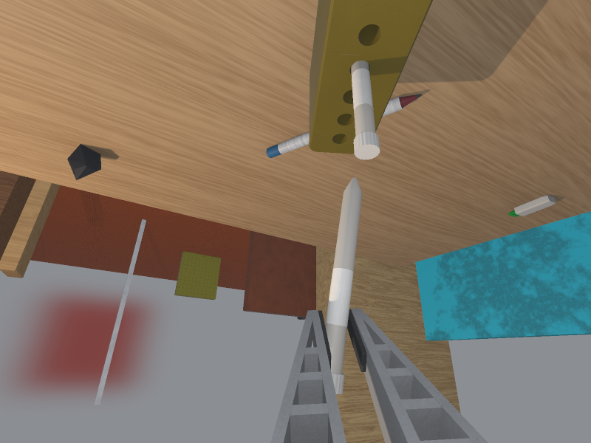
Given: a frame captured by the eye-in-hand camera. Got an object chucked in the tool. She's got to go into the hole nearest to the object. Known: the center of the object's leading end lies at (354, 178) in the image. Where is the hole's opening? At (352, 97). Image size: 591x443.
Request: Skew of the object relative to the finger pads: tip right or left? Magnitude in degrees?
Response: right, 12 degrees
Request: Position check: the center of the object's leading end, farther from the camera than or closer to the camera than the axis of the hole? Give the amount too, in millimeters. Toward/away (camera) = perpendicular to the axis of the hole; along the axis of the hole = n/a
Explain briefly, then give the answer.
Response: Tip at (354, 178), hole at (352, 97)
Gap along the axis ≈ 50.9 mm
Pushed straight in, it lands at (349, 96)
Its miss has a component of 0.4 px closer to the camera
Scale that way ≈ 1.46 px/mm
Offset = 0.4 / 1.46 = 0.3 mm
Answer: closer, 0.3 mm
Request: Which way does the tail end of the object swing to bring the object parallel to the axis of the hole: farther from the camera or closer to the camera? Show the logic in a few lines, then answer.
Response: If it were straight, the object would be seen about 58° from end-on
It's seen about 60° from end-on
Its tail end leans 60 - 58 = 2° farther from the camera, so its tip points closer to the camera
Answer: closer
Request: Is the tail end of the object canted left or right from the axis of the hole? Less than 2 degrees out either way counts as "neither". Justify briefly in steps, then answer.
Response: Tip at (354, 178)
50 mm back along its center line: (341, 286)
If it were straight, that would be at (361, 287)
The difference has a component of 20.5 px left
At about 2.55 px/mm, that's 20.5 / 2.55 = 8.0 mm
Its tail end leans asin(8.0 / 50) = 9° that way, so its tip points right
Answer: left
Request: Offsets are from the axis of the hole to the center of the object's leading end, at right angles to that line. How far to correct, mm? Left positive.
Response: -1.3 mm
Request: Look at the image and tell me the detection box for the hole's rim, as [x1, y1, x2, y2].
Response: [342, 89, 361, 103]
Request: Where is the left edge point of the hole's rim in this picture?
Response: (342, 98)
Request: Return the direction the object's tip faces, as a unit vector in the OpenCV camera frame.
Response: [0.18, -0.92, 0.34]
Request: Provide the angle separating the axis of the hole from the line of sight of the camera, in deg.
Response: 44 degrees
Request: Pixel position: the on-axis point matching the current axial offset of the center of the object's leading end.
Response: (357, 178)
